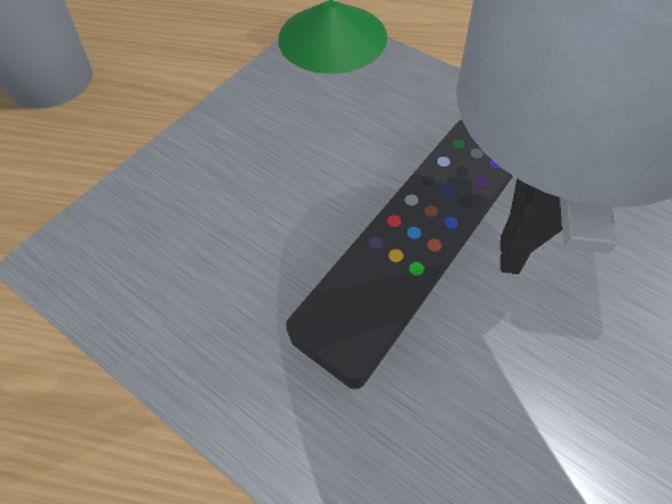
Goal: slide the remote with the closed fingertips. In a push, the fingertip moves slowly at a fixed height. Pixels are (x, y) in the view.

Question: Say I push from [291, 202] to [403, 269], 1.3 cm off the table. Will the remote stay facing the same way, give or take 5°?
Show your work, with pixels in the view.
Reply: In the view, it goes mostly right.
The center of mass is at [417, 236]. Projected to the push's height, it's at [417, 231].
The push's line passes below the center of mass.
Pushing right, below the center of mass, turns it counterclockwise.
Answer: No
